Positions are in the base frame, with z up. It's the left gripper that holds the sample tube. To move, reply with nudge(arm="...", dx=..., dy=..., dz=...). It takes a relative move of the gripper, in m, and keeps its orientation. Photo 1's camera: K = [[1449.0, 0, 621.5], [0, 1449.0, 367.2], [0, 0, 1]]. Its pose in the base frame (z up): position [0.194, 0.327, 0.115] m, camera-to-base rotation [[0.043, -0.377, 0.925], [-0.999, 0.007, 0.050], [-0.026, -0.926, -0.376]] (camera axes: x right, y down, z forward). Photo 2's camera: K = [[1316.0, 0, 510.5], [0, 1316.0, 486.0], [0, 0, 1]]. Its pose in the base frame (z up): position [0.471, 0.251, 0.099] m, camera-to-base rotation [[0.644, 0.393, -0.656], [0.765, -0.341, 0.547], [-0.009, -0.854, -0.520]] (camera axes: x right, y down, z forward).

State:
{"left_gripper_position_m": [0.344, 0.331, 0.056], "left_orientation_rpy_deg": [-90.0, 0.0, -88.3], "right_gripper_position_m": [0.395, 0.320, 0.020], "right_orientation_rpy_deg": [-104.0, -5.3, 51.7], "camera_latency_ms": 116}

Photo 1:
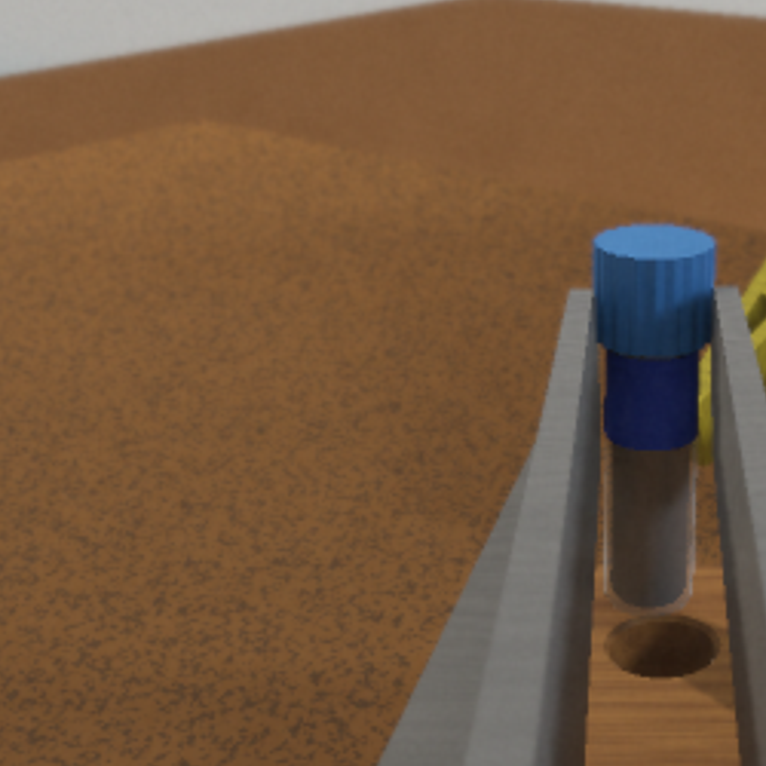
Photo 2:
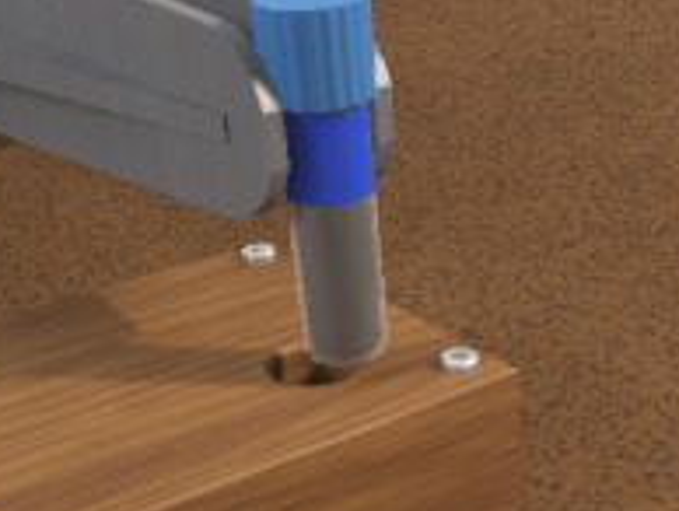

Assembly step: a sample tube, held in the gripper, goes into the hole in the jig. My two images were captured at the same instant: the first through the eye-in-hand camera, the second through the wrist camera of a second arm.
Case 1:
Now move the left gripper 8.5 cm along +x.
nudge(arm="left", dx=0.085, dy=0.000, dz=0.000)

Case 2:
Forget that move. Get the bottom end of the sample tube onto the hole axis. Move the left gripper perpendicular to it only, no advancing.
nudge(arm="left", dx=-0.005, dy=-0.002, dz=0.000)
